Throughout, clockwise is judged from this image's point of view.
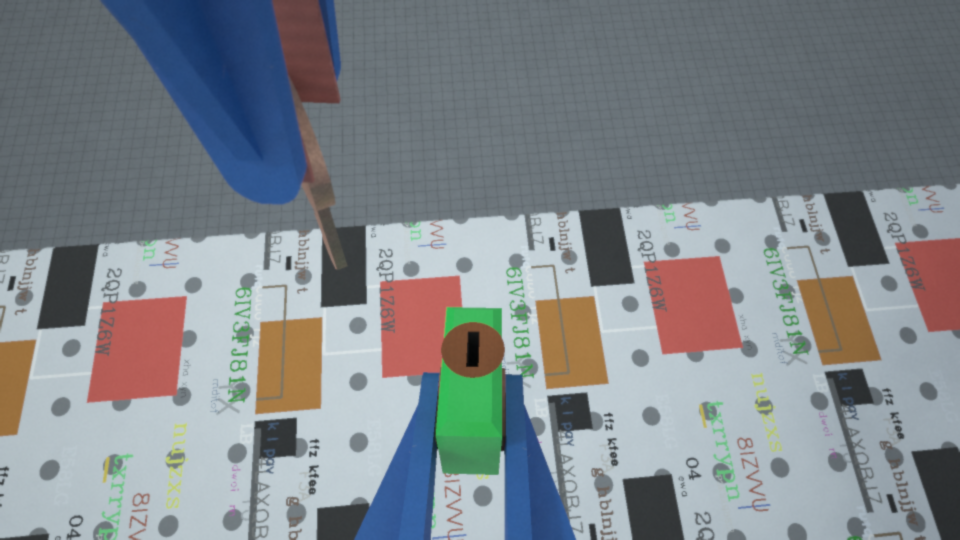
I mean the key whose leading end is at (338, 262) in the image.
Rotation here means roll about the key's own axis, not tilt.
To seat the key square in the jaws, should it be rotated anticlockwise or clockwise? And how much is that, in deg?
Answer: 30° clockwise
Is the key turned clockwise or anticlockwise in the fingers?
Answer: Anticlockwise
